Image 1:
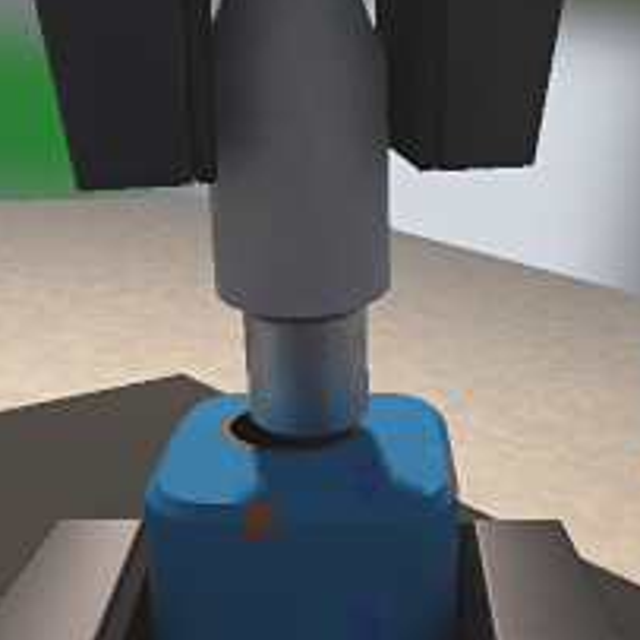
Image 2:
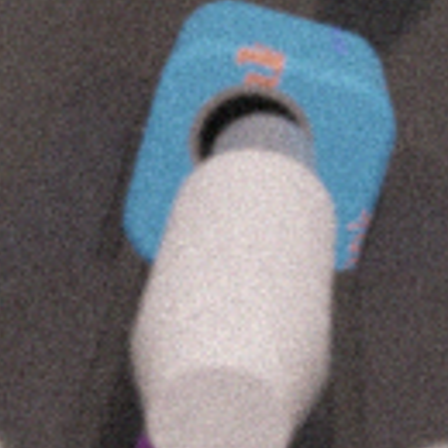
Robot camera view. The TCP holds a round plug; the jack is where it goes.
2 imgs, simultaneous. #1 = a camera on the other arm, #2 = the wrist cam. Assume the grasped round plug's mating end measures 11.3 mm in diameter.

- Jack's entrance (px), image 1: (290, 425)
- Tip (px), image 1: (309, 421)
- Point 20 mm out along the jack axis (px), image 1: (287, 219)
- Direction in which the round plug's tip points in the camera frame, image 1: [0.02, 0.95, 0.31]
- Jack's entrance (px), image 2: (251, 143)
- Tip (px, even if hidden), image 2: (265, 155)
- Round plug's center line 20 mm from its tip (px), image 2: (247, 260)
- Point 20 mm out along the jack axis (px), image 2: (241, 223)
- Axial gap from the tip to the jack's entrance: 0.6 mm
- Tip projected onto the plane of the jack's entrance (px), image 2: (265, 153)
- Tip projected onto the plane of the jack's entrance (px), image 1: (310, 427)
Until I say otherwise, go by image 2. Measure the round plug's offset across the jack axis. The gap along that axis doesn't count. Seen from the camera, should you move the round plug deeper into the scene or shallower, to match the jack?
Shallower
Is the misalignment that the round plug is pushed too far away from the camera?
Yes
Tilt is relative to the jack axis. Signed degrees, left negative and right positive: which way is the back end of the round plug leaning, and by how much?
-2.4°
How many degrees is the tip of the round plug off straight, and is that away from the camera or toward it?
6.5°, toward the camera
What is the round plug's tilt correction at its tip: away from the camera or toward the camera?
The tip needs 6.5° away from the camera.
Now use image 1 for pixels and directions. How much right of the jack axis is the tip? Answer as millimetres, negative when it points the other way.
1.8
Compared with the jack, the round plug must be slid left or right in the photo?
Left
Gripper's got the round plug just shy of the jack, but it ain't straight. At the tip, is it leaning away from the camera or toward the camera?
Away
